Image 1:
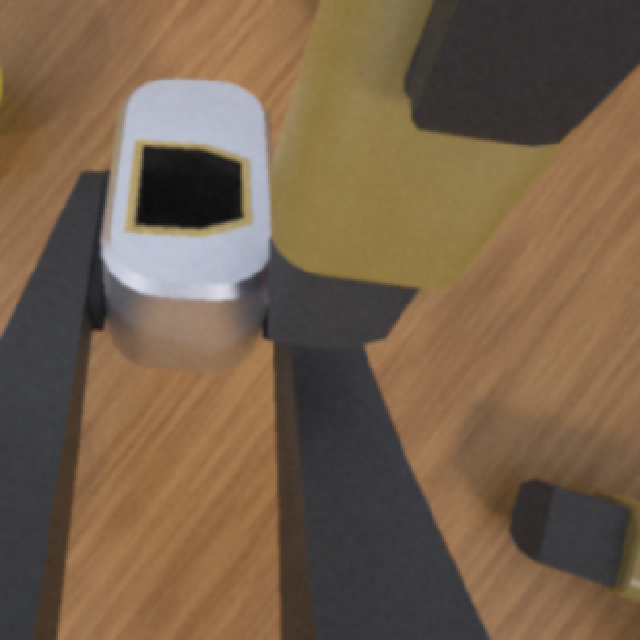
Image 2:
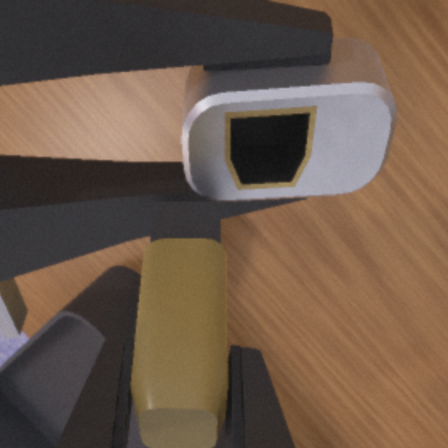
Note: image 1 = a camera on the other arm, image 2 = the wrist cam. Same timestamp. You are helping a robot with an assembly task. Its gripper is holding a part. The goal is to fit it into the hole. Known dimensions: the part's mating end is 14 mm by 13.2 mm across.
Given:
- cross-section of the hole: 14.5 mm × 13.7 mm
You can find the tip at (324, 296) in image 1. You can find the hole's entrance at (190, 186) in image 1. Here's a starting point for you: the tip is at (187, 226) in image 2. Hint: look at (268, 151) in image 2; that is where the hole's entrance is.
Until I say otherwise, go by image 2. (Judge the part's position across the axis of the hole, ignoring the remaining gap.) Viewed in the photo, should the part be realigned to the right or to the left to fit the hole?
Right
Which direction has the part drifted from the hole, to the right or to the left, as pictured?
It has drifted to the left.
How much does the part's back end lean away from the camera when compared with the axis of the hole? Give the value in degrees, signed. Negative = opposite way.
3
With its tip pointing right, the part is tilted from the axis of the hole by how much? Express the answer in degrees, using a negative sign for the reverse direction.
0
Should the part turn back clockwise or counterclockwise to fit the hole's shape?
counterclockwise
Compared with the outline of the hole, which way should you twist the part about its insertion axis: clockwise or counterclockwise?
Twist it counterclockwise.
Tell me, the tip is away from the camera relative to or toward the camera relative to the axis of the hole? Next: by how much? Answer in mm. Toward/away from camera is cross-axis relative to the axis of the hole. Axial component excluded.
Away, 15.7 mm
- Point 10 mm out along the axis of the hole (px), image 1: (195, 127)
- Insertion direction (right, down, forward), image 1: [-0.05, 0.61, 0.79]
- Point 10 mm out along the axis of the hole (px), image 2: (270, 181)
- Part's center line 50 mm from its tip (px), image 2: (178, 420)
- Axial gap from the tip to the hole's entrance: 0.5 mm
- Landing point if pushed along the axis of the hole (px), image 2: (187, 224)
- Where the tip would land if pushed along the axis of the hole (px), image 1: (322, 299)
